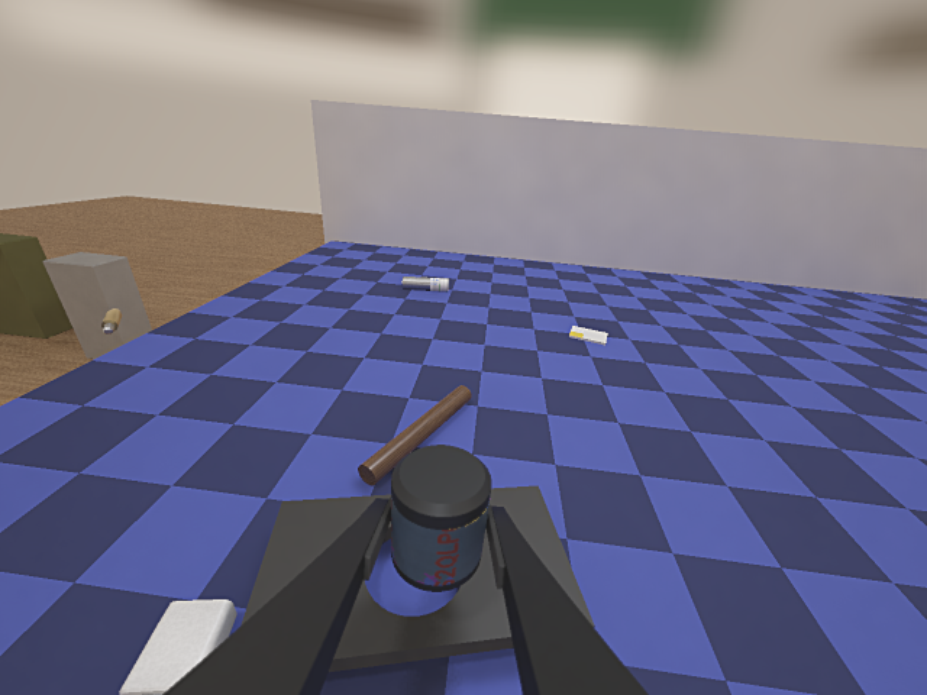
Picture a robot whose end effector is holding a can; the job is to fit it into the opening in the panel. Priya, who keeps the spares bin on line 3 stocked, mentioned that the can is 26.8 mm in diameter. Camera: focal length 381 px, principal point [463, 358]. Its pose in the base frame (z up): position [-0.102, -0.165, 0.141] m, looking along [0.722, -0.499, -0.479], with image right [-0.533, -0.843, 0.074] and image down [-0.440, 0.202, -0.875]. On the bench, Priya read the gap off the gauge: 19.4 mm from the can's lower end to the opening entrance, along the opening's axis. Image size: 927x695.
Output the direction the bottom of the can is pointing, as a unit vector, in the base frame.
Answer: [-0.05, 0.05, -1.00]
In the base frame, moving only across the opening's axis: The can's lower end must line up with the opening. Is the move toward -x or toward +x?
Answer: +x
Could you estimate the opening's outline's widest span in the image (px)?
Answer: 104 px
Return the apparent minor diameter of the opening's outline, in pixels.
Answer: 95 px
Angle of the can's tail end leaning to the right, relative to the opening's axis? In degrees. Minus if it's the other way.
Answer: 0.8
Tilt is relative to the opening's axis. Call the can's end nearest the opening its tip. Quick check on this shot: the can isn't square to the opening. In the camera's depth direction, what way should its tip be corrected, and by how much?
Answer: Away from the camera, 4.0°
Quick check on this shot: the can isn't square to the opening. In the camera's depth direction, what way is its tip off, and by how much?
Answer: Toward the camera, 4.0°
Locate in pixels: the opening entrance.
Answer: [415, 562]
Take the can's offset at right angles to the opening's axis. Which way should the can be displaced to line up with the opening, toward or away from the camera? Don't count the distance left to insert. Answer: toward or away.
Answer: away
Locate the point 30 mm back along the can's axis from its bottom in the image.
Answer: [442, 475]
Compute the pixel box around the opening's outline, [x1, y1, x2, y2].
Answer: [363, 519, 465, 616]
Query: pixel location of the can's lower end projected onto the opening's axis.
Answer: [416, 524]
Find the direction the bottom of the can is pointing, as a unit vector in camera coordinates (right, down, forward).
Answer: [-0.08, 0.91, 0.41]
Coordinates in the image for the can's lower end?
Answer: [436, 552]
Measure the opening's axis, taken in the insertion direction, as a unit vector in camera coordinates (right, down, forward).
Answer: [-0.07, 0.87, 0.48]
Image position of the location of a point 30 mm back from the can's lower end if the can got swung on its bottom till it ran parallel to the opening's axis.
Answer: [440, 480]
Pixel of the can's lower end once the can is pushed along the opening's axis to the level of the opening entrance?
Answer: [433, 590]
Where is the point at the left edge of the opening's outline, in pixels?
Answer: [364, 562]
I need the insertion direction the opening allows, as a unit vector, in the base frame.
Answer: [0.00, 0.00, -1.00]
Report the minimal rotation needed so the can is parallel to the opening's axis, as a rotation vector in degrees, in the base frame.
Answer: [-3, -3, 0]
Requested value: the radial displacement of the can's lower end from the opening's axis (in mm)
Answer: 11.7 mm
